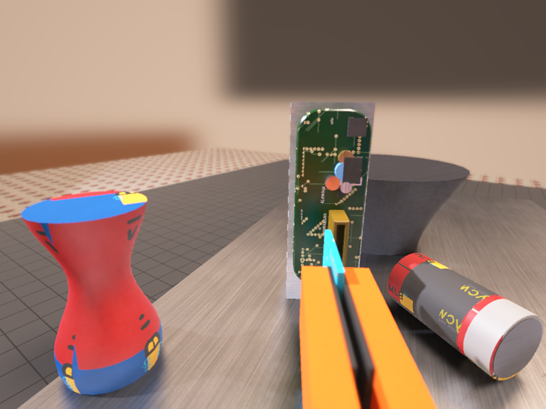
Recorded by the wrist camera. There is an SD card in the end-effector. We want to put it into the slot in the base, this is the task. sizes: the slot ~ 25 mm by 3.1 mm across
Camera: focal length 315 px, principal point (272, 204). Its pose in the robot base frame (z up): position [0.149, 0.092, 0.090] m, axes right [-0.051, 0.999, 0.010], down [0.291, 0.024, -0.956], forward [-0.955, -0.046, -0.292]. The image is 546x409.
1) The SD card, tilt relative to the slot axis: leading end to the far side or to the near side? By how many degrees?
0°
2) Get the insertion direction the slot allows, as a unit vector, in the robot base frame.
[-1.00, 0.00, 0.00]
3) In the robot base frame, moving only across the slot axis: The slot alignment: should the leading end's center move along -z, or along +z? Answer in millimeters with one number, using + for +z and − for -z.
1
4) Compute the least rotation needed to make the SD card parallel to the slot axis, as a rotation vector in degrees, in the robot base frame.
[0, 0, 0]
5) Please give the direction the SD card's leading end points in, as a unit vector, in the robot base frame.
[-1.00, 0.00, 0.00]
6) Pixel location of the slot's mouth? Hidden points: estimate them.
(339, 254)
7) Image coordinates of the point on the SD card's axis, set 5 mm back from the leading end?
(327, 265)
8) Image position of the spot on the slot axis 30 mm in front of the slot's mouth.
(354, 299)
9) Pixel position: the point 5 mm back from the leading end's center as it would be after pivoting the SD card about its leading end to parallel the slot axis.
(327, 265)
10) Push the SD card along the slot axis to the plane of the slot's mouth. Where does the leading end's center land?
(325, 255)
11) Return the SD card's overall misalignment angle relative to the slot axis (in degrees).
0°
